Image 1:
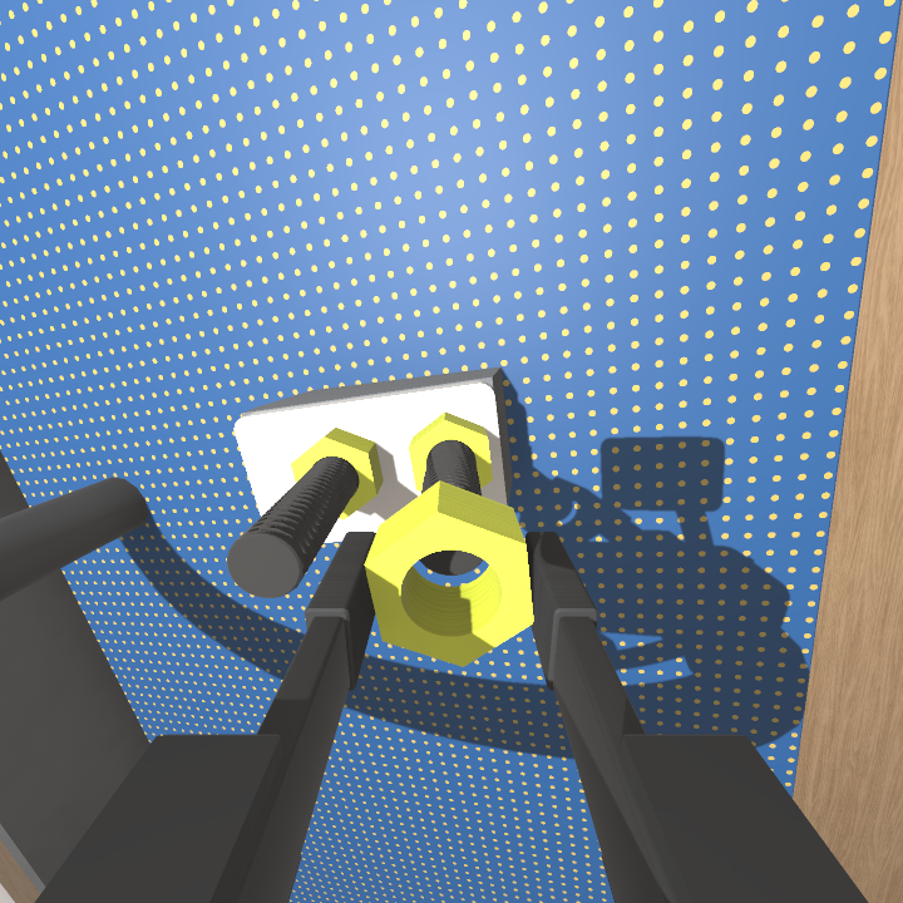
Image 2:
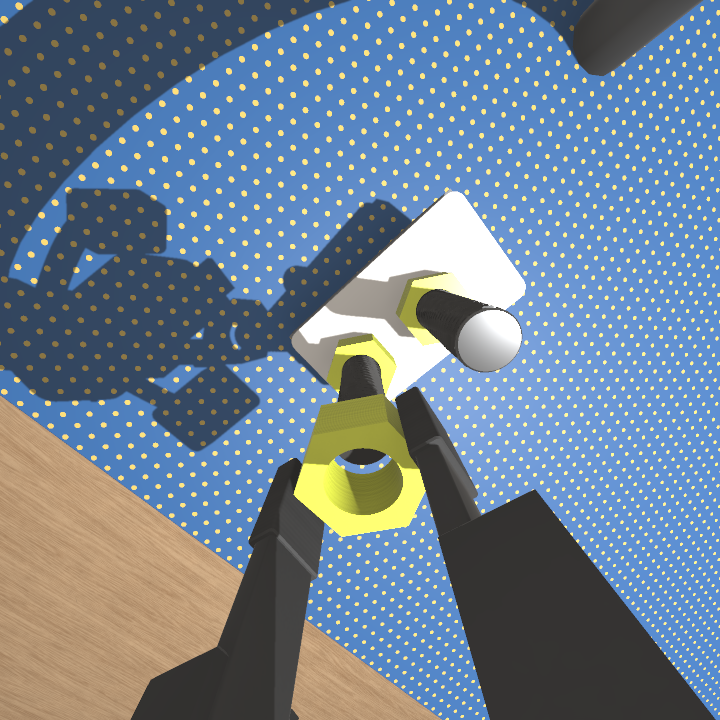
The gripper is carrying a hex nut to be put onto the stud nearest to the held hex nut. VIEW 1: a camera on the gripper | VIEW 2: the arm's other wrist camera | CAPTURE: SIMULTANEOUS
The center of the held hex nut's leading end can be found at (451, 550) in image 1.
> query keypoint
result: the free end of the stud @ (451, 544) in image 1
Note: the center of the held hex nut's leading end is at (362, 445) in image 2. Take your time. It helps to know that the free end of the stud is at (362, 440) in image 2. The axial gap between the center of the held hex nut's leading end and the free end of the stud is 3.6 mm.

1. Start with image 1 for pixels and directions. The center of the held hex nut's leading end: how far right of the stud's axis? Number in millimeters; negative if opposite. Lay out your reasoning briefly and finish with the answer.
Leading end at (451, 550), stud at (451, 544)
Gap along the axis ≈ 3.6 mm
Pushed straight on, it lands at (451, 543)
Its miss has a component of 0.0 px left
Scale that way ≈ 3.31 px/mm
Offset = 0.0 / 3.31 = 0.0 mm
Final answer: 0.0
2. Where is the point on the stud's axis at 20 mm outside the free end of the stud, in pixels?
(451, 585)
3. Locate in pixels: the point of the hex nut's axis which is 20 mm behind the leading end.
(451, 593)
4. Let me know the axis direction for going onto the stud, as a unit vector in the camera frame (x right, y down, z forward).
[0.00, -0.29, 0.96]
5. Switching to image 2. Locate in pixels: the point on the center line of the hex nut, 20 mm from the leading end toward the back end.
(363, 482)
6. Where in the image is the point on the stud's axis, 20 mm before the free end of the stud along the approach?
(362, 474)
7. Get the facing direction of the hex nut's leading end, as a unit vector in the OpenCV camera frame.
[0.00, -0.30, 0.95]
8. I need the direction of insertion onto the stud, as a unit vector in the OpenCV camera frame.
[0.00, -0.29, 0.96]
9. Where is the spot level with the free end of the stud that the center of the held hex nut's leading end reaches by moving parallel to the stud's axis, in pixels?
(362, 440)
